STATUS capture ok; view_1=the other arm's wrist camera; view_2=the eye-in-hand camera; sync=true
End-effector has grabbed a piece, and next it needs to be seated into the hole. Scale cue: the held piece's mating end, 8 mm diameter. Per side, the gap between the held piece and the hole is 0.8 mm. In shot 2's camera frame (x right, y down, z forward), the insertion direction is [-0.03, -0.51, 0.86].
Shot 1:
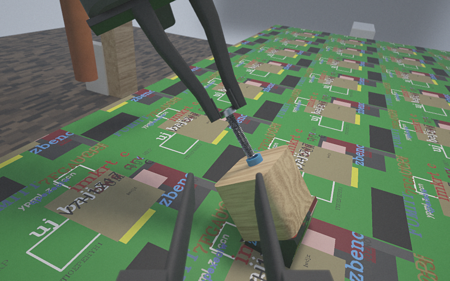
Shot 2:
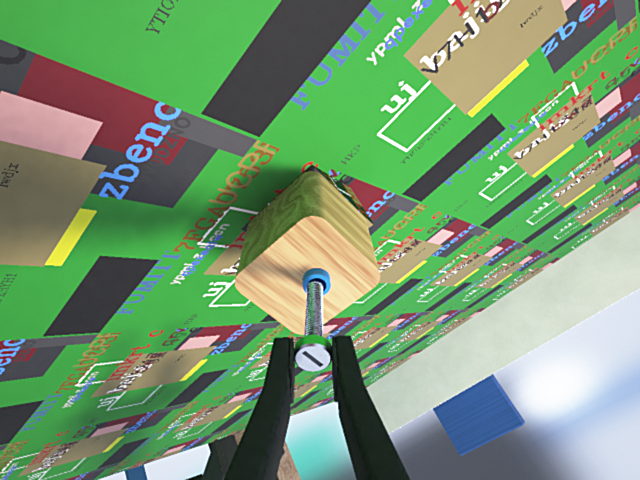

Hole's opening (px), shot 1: [253, 157]
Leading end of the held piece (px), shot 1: [251, 156]
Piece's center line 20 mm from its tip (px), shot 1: [240, 135]
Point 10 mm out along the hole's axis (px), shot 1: [248, 146]
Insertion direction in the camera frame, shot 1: [0.45, 0.88, 0.17]
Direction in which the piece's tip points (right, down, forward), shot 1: [0.48, 0.86, 0.17]
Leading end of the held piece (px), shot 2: [314, 287]
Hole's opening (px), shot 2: [316, 285]
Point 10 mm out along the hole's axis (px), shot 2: [317, 298]
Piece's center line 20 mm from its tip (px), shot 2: [314, 314]
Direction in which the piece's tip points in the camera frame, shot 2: [0.01, -0.51, 0.86]
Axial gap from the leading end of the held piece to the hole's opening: 1 mm
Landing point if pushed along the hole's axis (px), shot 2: [314, 285]
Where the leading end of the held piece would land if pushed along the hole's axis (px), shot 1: [252, 157]

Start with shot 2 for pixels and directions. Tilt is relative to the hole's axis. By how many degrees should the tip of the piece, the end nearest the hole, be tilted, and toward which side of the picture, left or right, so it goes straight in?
2° to the left

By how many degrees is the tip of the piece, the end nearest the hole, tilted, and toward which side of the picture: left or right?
2° to the right

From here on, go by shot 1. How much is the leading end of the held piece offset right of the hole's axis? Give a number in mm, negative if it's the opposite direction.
-1

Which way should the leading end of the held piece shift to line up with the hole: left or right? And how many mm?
1 mm right
